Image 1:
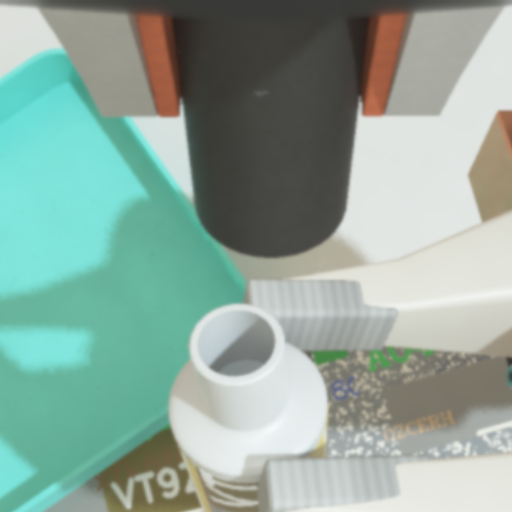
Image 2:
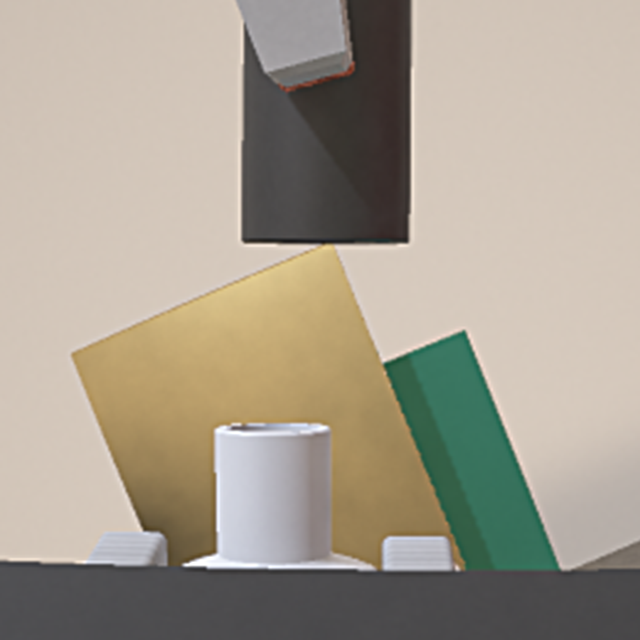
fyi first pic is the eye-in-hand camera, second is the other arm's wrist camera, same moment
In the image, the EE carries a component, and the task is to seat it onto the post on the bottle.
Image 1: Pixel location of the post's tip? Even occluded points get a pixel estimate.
x=236, y=342
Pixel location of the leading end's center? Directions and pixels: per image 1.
x=270, y=199
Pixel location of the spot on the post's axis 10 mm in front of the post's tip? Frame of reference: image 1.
x=228, y=302
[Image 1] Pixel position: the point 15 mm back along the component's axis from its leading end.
x=270, y=101
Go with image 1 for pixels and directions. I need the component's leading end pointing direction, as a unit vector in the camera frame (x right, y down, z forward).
[0.01, 0.50, 0.87]
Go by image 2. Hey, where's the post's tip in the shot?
x=272, y=427
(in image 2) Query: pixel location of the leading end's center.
x=325, y=243
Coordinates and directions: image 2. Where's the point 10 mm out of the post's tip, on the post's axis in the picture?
x=272, y=343
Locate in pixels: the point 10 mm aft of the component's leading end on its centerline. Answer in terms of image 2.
x=326, y=154
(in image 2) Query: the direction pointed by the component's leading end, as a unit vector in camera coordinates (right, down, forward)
[-0.01, 0.99, 0.15]
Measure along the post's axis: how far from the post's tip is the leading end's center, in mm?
21.3 mm
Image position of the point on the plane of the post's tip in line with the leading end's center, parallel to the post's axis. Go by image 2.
x=325, y=433
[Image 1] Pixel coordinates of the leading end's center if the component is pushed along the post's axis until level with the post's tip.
x=279, y=299
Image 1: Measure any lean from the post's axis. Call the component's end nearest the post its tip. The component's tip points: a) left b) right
a
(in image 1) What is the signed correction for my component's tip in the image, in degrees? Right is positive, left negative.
4°
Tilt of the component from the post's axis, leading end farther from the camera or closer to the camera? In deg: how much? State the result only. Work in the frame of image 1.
0°
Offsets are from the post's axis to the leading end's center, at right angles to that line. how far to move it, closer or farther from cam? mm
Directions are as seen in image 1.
closer, 6.4 mm
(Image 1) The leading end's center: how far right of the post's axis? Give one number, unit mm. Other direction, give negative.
7.1
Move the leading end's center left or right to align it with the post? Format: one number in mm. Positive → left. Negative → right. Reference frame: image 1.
7.1
